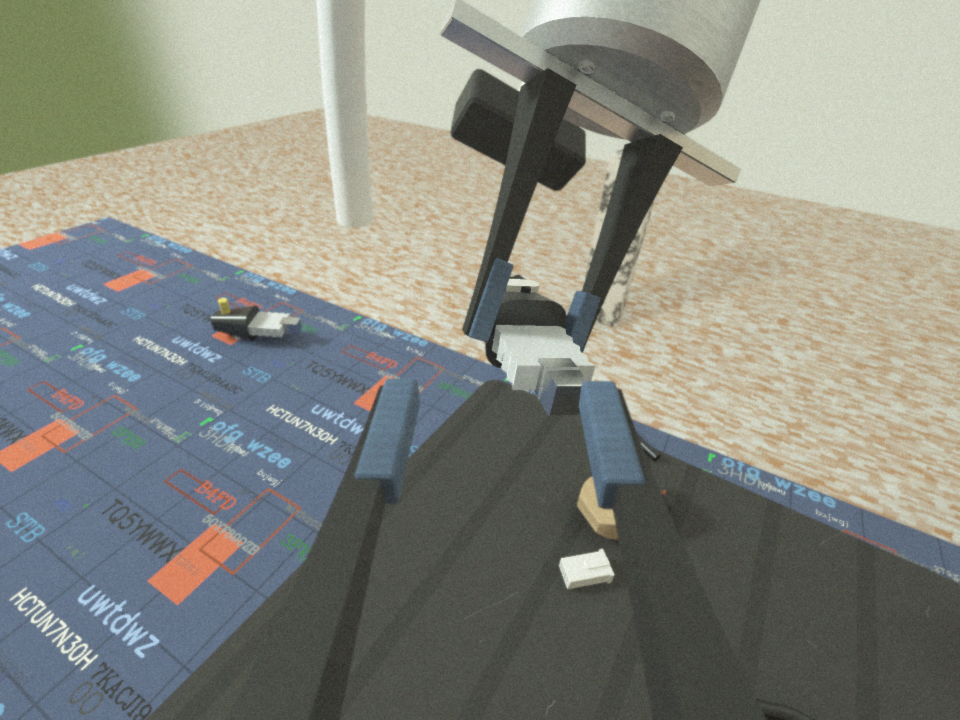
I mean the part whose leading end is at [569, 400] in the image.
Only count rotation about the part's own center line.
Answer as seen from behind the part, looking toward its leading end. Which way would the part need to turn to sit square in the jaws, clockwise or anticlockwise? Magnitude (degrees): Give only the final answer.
17° anticlockwise
